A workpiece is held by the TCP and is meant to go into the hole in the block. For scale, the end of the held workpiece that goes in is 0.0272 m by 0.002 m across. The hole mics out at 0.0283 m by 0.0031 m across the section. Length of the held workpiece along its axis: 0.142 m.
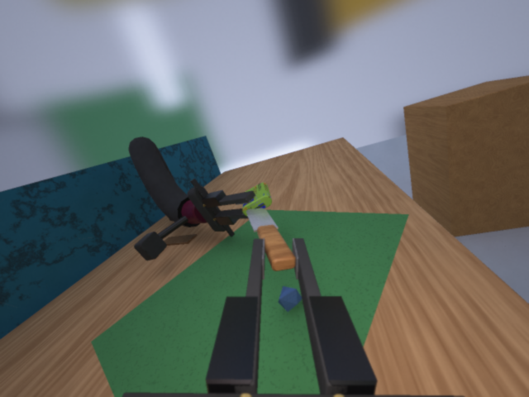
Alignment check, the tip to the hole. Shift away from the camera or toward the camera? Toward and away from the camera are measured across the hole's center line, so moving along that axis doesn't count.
Away
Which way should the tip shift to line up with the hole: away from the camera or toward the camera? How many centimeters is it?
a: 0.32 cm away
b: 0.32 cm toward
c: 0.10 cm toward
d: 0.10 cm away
a
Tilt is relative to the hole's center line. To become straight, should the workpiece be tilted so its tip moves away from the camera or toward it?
It should be tilted so its tip moves toward the camera.
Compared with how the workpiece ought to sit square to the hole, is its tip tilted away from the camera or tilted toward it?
Away from the camera
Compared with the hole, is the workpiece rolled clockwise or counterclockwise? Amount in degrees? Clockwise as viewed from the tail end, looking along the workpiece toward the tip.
Clockwise, 28°
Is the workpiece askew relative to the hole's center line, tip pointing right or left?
Left
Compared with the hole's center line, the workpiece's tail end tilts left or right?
Right
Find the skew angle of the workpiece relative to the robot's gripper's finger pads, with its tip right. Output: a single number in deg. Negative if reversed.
-13
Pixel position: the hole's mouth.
(256, 208)
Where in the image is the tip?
(255, 209)
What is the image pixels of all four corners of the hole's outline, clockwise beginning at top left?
(247, 212), (264, 203), (265, 204), (248, 214)
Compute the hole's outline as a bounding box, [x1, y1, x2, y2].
[247, 203, 265, 214]
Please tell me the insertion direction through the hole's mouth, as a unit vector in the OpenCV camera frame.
[-0.08, -0.36, 0.93]
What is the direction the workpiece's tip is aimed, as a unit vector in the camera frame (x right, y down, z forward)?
[-0.21, -0.27, 0.94]
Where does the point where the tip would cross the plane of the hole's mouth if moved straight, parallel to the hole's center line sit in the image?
(254, 206)
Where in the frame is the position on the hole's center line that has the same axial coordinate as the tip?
(256, 211)
